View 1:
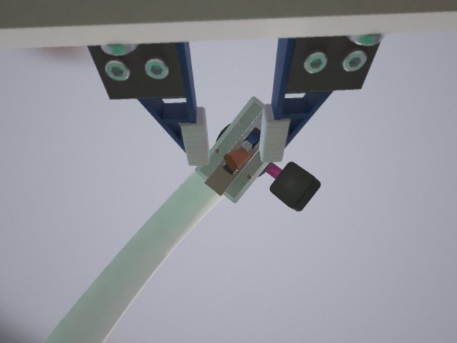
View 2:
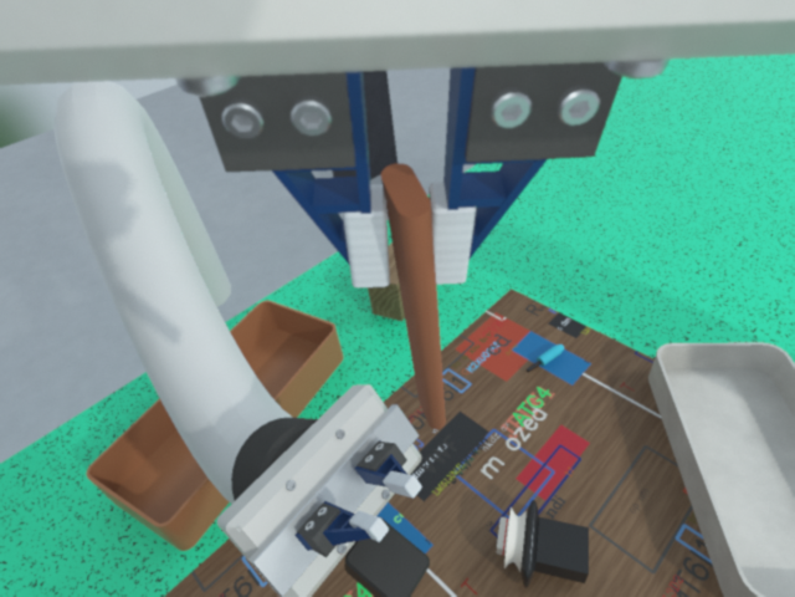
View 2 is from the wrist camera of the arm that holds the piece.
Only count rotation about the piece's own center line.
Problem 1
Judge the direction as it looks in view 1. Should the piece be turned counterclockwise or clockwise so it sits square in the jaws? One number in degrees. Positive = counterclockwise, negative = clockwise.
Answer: 16.8

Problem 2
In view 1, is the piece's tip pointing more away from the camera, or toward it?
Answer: toward

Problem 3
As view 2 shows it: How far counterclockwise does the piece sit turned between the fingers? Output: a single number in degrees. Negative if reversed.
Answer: 16.8
